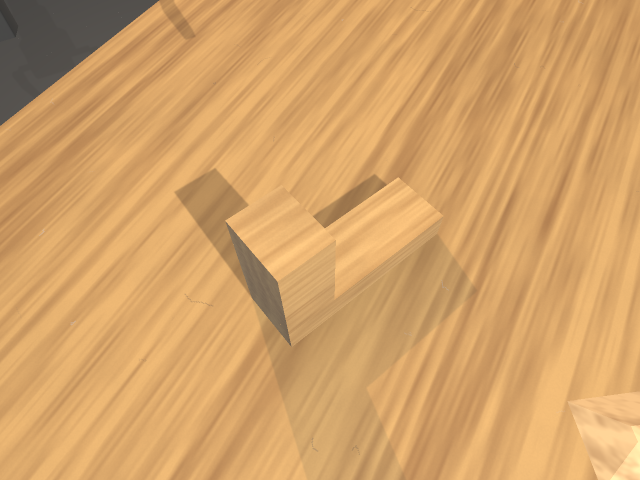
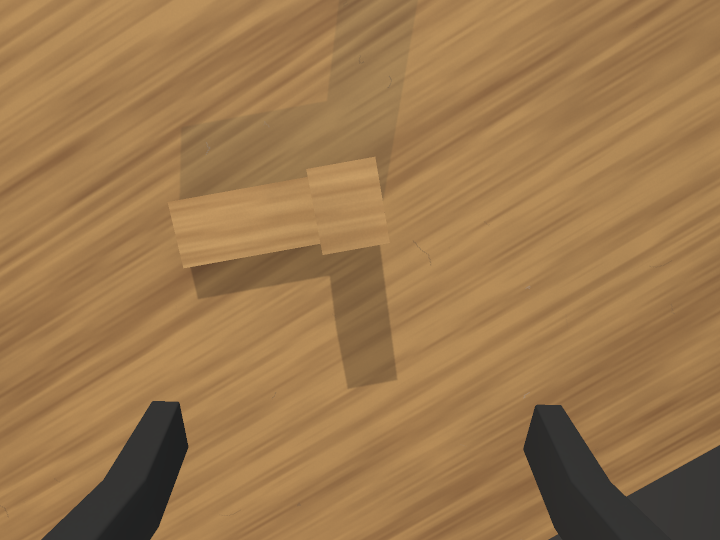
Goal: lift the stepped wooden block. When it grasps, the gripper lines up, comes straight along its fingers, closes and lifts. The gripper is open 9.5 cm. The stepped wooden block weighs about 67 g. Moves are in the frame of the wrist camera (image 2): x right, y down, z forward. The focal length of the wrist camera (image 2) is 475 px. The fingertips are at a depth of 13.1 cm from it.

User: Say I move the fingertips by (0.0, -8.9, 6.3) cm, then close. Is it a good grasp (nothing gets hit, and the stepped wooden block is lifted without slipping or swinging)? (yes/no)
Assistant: yes

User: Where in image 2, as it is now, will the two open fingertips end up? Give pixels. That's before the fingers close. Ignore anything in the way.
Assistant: (242, 154) and (474, 160)

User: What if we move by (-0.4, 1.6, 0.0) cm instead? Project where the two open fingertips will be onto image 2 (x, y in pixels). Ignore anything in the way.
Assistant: (168, 484) and (513, 486)
